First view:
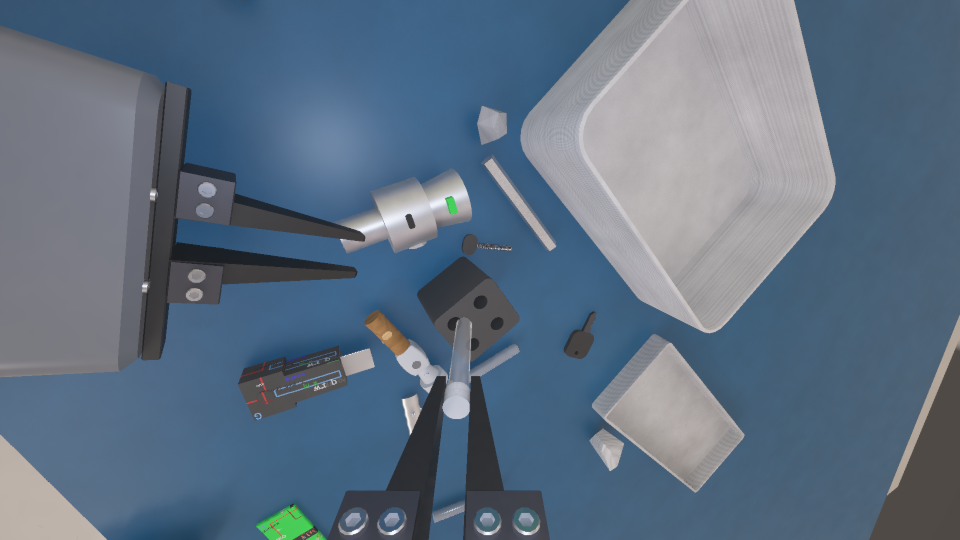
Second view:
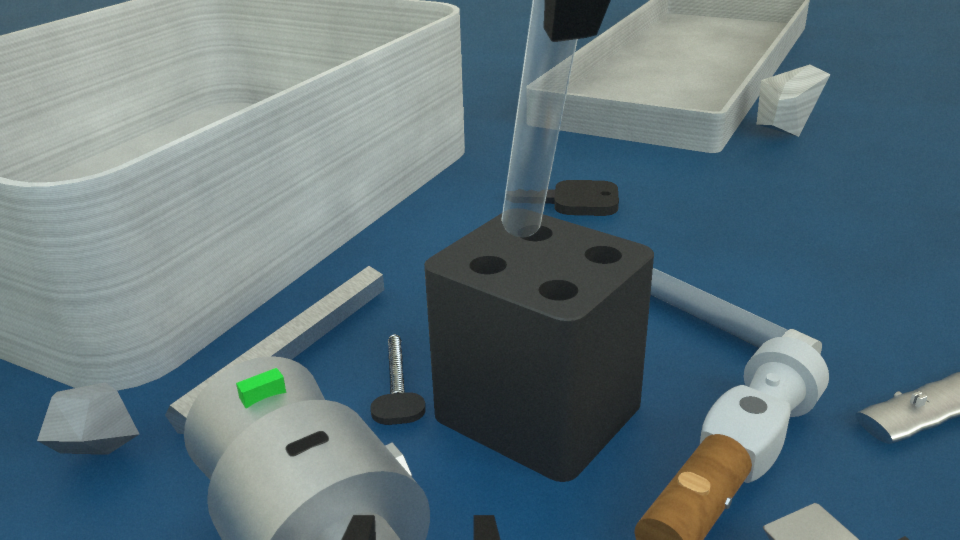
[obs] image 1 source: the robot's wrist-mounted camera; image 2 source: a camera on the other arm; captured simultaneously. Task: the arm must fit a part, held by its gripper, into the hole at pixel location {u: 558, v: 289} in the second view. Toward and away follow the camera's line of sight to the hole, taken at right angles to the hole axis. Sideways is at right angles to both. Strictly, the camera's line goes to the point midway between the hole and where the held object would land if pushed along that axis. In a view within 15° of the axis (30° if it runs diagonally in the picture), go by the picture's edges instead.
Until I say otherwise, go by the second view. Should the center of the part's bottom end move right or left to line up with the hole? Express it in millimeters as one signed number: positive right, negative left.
8
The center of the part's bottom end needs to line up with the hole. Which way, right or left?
right
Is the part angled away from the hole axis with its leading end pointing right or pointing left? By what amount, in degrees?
left, 7.2°
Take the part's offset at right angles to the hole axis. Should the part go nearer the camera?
No
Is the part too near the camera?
Yes
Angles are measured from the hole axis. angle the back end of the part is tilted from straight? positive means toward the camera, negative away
+20.6°
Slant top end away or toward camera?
away
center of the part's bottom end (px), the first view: (464, 324)
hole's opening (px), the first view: (454, 323)
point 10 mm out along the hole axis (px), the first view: (460, 331)
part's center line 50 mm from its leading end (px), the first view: (458, 382)
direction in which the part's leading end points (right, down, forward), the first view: [0.00, -0.32, 0.95]
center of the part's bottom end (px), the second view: (520, 224)
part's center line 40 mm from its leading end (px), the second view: (547, 66)
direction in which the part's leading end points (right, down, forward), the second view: [-0.07, 0.63, 0.78]
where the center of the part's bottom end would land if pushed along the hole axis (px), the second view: (520, 298)
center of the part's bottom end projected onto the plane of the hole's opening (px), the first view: (453, 309)
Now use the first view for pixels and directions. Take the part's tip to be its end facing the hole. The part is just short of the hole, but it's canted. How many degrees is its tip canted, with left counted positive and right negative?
-18.1°
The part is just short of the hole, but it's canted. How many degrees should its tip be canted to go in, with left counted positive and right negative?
+18.1°
